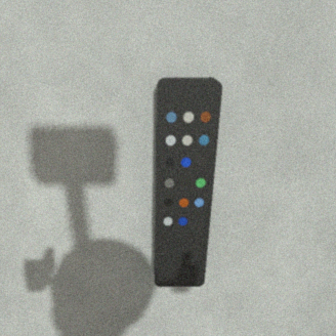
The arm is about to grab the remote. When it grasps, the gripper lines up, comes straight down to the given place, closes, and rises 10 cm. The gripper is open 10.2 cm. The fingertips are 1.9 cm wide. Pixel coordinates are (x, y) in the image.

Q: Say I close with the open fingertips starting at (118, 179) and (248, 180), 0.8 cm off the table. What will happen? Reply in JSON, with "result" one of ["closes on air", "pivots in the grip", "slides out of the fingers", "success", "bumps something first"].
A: {"result": "success"}
